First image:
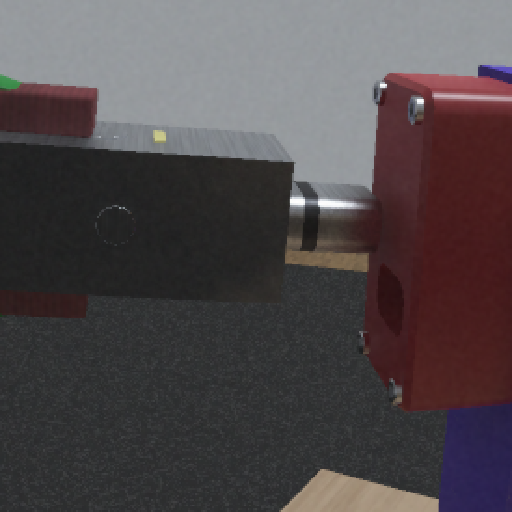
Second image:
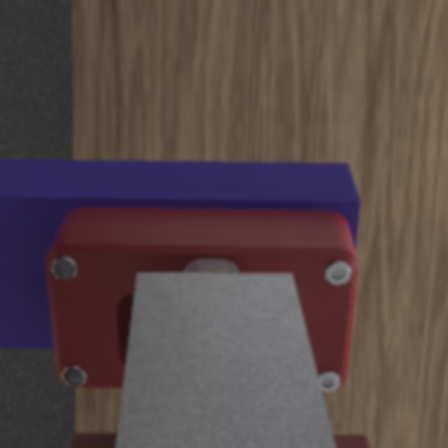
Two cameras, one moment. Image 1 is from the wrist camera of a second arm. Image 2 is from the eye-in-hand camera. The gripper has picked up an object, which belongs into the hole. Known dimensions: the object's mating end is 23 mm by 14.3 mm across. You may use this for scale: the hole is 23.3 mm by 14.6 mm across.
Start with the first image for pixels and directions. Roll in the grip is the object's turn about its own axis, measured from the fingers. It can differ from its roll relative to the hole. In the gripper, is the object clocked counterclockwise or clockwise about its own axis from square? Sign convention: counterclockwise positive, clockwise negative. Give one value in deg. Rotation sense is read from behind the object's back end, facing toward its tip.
0

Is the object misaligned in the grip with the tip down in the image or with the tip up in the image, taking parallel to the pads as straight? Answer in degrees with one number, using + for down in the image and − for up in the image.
0

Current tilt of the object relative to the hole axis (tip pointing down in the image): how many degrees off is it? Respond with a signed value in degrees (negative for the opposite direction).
3

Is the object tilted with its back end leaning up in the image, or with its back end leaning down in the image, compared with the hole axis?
up

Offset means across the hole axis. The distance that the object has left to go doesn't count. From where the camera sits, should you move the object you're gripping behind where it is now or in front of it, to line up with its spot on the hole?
In front

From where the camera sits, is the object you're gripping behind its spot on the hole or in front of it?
Behind

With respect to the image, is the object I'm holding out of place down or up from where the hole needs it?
up

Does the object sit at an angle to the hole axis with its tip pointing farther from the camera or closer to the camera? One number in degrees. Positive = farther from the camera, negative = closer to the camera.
1
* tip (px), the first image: [370, 219]
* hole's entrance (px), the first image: [389, 299]
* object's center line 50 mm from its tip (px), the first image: [175, 208]
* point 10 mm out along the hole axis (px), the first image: [351, 300]
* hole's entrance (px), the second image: [144, 334]
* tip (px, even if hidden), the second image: [210, 299]
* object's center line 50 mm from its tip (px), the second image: [215, 401]
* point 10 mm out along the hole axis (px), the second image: [141, 352]
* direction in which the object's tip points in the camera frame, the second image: [0.00, -0.55, 0.84]
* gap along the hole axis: 3.1 mm
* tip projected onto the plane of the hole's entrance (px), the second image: [211, 294]
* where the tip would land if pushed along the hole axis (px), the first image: [381, 219]

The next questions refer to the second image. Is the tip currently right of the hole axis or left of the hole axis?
right

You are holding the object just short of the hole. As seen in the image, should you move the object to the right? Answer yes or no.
No

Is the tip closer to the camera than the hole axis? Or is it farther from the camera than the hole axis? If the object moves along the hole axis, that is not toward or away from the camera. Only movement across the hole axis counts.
closer
